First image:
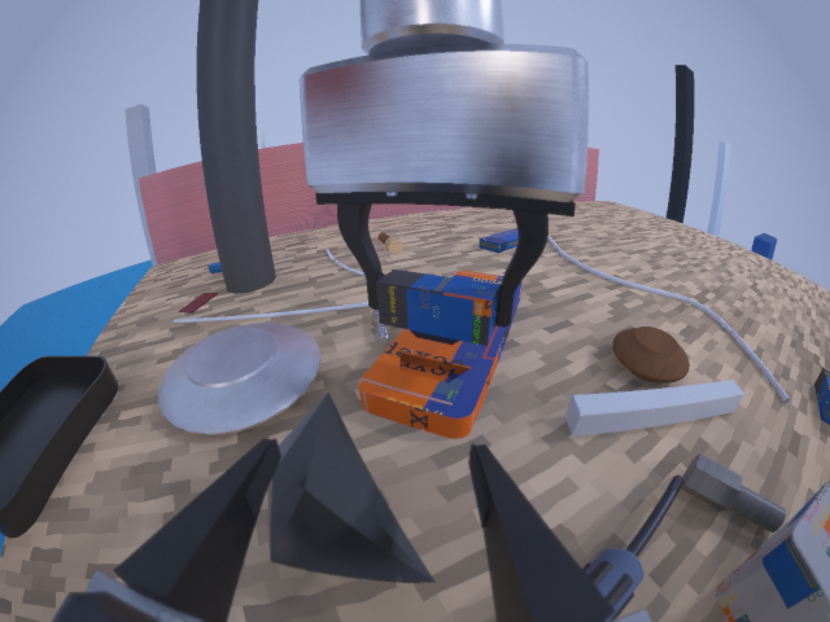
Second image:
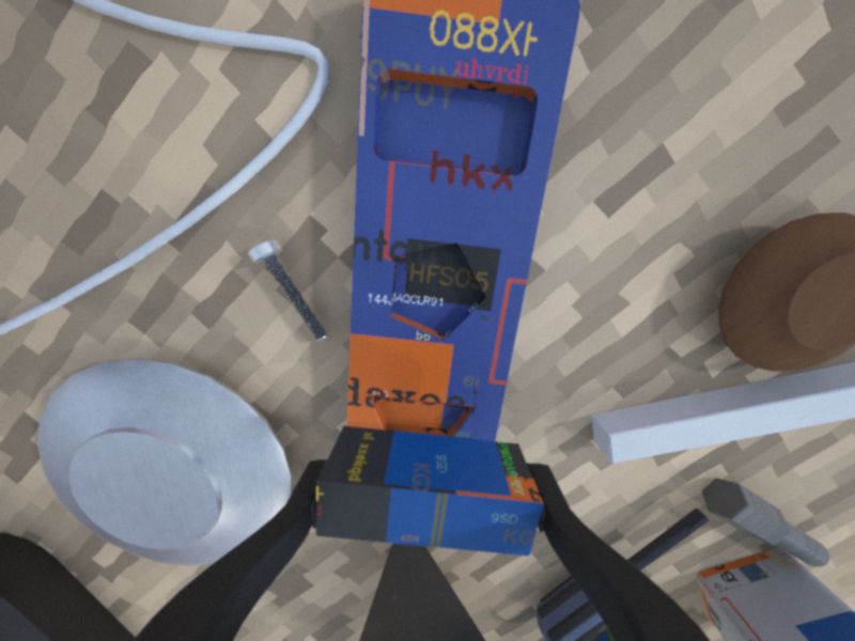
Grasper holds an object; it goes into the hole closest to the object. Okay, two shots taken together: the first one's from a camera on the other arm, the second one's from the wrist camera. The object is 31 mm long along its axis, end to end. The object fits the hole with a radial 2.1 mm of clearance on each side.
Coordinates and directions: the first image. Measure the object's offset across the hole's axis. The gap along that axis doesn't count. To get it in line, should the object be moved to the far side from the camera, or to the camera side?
To the camera side, 1.0 mm.
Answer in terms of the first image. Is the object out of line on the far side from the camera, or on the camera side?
On the far side from the camera, 1.0 mm.
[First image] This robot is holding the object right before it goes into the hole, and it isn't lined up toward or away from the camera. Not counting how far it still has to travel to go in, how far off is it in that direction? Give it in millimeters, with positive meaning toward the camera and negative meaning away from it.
-1.0 mm
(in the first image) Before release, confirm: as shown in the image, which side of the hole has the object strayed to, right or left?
Right
